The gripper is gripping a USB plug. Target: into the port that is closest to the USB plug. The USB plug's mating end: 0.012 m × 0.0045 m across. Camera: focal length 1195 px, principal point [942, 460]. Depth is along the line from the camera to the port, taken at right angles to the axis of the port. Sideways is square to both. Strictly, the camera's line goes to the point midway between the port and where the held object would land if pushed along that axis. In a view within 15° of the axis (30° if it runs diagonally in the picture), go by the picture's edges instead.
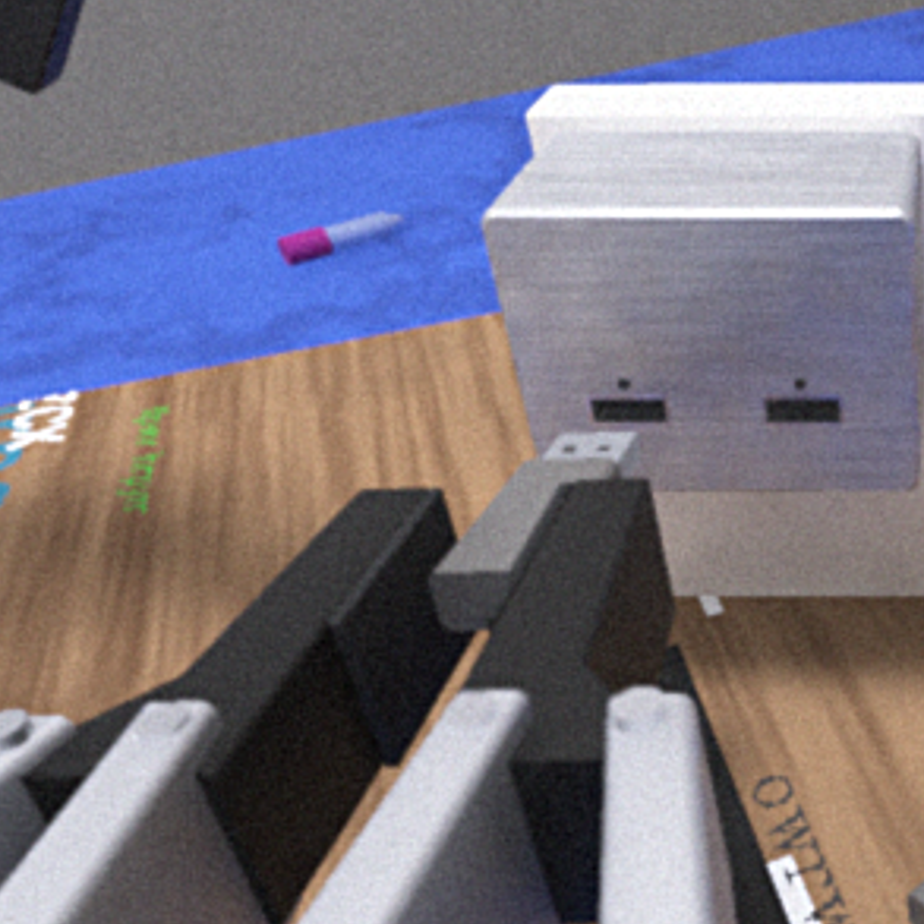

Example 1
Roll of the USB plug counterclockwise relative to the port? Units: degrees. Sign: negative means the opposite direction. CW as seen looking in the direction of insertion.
3

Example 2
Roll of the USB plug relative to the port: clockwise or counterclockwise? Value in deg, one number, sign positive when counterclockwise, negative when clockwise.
3

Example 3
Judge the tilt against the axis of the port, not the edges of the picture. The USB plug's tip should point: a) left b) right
a

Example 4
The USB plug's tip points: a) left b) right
b

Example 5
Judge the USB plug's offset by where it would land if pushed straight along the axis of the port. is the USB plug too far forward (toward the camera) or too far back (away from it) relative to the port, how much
too far forward, 3.4 mm

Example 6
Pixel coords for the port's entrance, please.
[629, 410]

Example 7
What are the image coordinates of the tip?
[601, 445]

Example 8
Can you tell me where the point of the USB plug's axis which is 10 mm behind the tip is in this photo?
[579, 476]

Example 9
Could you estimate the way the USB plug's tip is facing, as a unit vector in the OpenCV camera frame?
[0.06, -0.46, 0.89]

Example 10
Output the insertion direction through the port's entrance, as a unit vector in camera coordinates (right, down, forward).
[0.02, -0.56, 0.83]

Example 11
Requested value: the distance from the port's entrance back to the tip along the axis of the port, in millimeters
16.1

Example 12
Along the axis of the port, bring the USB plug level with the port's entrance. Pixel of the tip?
[626, 391]
